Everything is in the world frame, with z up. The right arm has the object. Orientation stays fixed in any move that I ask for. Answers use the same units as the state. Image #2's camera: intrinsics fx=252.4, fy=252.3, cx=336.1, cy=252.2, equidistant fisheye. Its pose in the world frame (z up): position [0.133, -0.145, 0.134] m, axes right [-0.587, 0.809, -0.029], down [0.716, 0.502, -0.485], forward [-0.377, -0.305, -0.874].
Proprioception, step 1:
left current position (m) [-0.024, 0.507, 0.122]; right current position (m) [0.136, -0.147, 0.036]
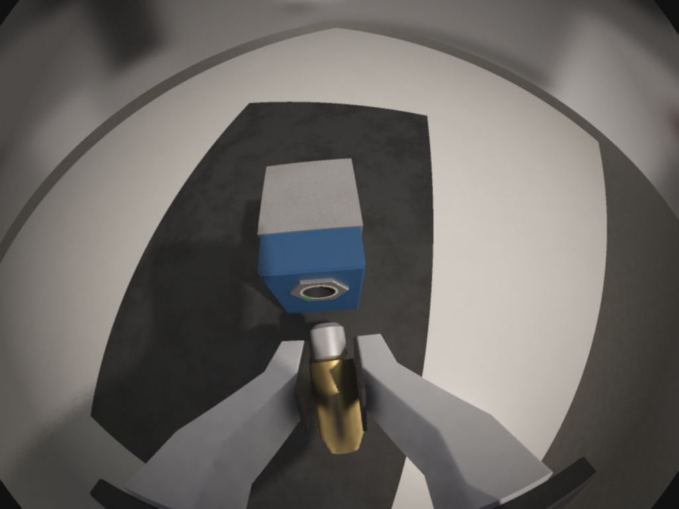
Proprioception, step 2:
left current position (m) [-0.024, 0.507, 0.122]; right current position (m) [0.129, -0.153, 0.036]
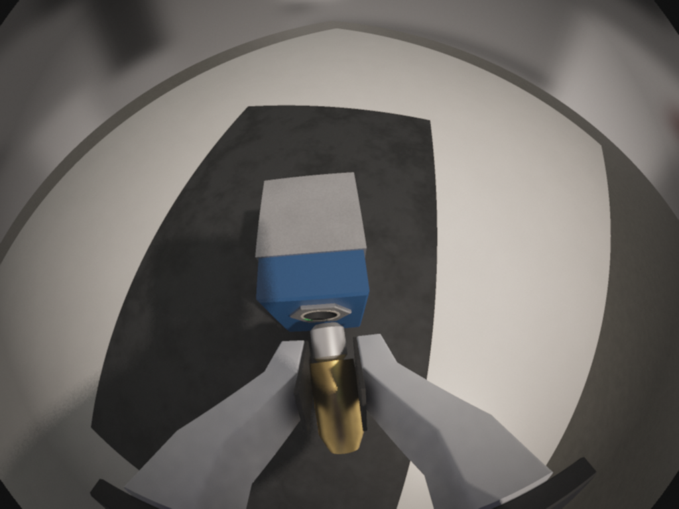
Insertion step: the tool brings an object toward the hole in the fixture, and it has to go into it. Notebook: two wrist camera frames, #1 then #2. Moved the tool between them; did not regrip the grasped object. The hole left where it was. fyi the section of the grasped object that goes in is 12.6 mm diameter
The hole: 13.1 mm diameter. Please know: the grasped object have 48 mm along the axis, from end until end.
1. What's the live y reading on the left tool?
0.507 m
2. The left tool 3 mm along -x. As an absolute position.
[-0.027, 0.507, 0.122]
